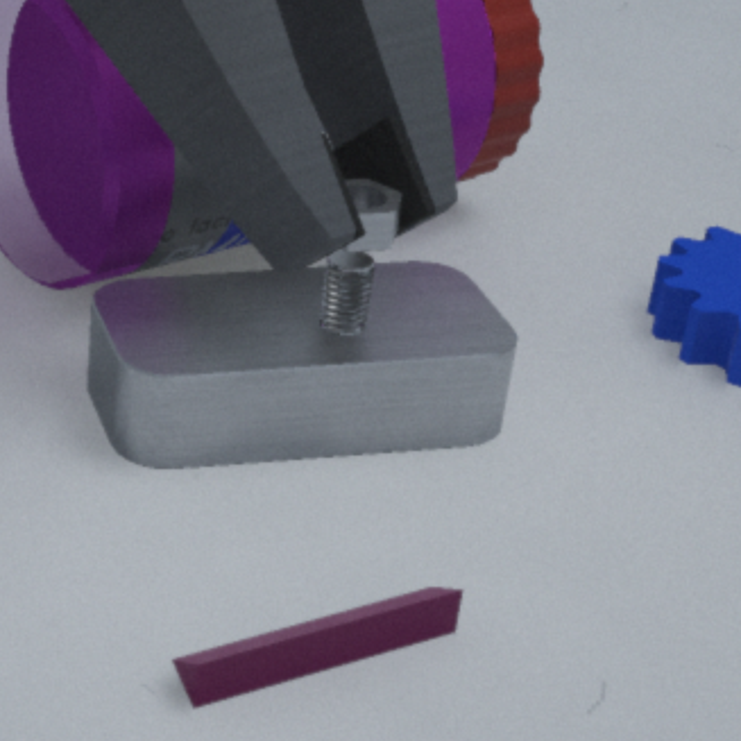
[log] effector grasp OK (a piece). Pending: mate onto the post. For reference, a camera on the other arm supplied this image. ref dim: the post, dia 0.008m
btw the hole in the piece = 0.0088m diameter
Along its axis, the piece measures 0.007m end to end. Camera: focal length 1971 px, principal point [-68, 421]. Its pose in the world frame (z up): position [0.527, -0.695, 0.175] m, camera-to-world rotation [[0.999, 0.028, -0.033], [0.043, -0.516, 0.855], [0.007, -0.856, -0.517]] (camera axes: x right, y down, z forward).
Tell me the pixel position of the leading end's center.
[354, 234]
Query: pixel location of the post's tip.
[351, 259]
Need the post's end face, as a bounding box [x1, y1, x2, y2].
[327, 248, 374, 269]
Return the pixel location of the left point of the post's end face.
[327, 256]
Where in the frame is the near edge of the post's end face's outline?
[349, 269]
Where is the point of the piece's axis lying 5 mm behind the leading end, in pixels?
[358, 206]
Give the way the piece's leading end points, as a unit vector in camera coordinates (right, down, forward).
[-0.01, 0.85, 0.52]
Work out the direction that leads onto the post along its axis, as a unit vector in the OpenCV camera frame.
[-0.01, 0.86, 0.52]
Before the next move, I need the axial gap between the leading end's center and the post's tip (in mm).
4.5
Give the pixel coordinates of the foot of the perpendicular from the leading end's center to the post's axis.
[354, 234]
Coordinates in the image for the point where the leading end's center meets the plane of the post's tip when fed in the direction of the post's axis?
[351, 259]
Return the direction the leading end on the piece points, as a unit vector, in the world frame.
[0.00, 0.01, -1.00]
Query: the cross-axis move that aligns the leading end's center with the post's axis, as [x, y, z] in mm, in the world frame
[0.0, 0.0, 0.0]
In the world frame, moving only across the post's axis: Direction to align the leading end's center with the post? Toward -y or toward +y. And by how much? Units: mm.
0.0 mm
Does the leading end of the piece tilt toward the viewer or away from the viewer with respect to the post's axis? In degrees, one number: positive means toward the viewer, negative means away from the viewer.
0
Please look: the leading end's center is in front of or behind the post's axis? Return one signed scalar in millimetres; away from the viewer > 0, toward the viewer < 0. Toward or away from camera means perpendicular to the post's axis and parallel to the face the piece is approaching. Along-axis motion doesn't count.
0.0
